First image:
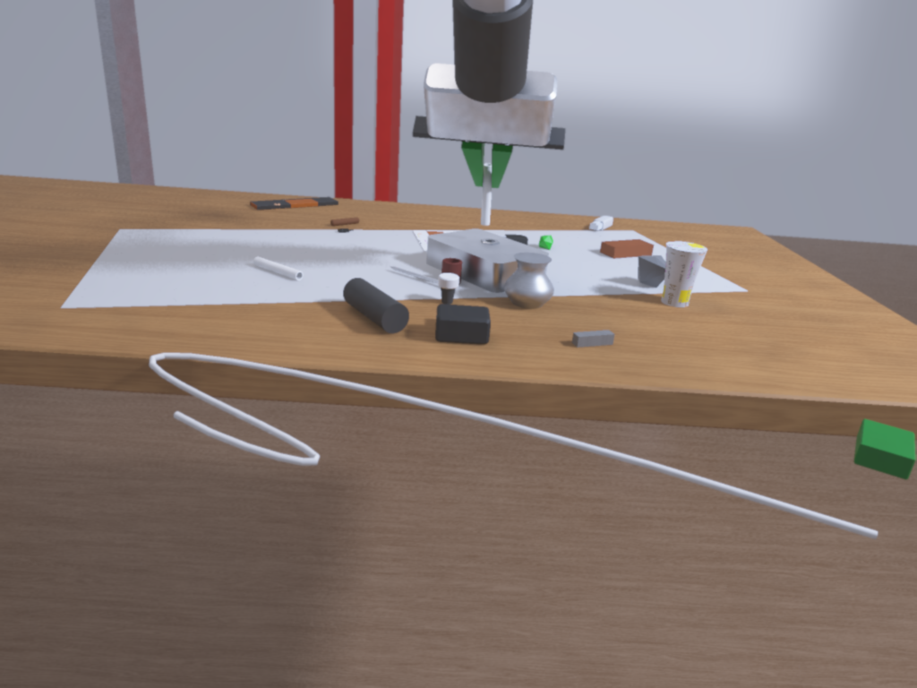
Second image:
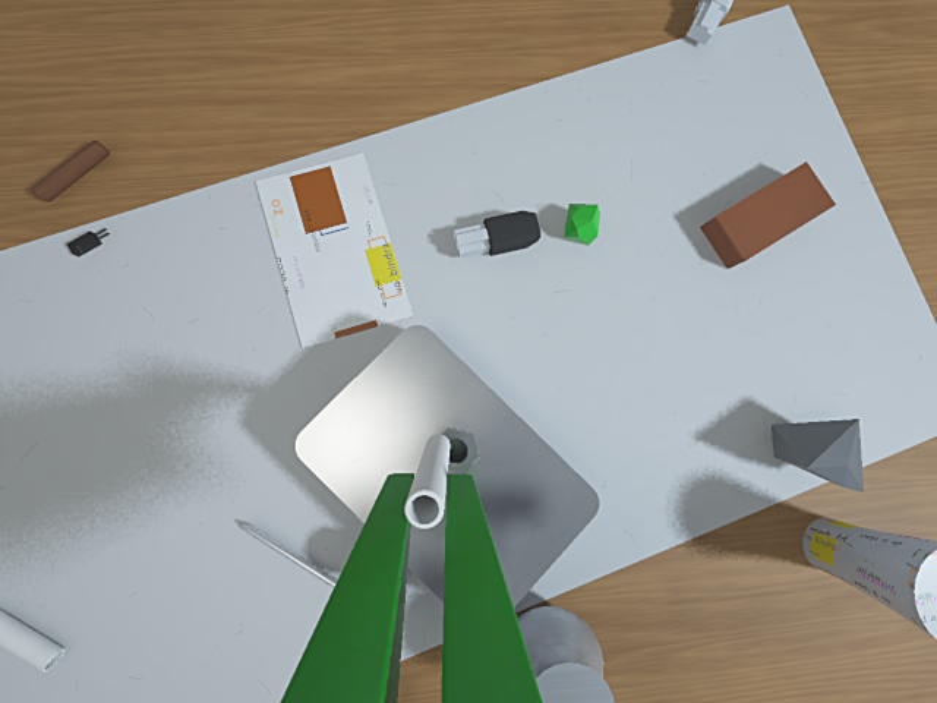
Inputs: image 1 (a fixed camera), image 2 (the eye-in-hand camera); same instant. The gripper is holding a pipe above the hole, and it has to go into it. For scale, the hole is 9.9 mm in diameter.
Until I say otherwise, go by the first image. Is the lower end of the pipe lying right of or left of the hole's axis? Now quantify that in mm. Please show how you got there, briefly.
Tip at (485, 223), hole at (490, 240)
Gap along the axis ≈ 15.7 mm
Pushed straight in, it lands at (483, 239)
Its miss has a component of 6.5 px left
Scale that way ≈ 0.99 px/mm
Offset = 6.5 / 0.99 = 6.6 mm
Answer: Left, 6.6 mm
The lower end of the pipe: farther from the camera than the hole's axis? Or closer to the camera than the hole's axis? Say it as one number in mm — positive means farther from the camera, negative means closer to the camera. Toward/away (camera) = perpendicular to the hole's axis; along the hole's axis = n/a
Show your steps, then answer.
Tip at (485, 223), hole at (490, 240)
Gap along the axis ≈ 15.7 mm
Pushed straight in, it lands at (483, 239)
Its miss has a component of 1.1 px farther from the camera
Scale that way ≈ 0.25 px/mm
Offset = 1.1 / 0.25 = 4.4 mm
Answer: 4.4
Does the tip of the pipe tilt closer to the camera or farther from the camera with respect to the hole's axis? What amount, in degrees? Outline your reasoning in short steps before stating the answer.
If it were straight, the pipe would be seen about 77° from end-on
It's seen about 69° from end-on
Its back end leans 77 - 69 = 8° closer to the camera, so its tip points farther from the camera
Answer: Farther, 8°
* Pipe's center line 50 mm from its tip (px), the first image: (487, 174)
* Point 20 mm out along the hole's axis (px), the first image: (492, 221)
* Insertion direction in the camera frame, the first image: [-0.07, 0.91, 0.40]
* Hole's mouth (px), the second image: (455, 451)
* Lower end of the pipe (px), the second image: (438, 445)
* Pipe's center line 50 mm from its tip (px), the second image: (427, 494)
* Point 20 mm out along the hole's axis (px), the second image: (456, 458)
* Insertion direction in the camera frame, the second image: [-0.05, 0.10, 0.99]
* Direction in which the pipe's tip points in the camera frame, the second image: [-0.02, -0.03, 1.00]
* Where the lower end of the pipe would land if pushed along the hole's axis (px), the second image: (439, 441)
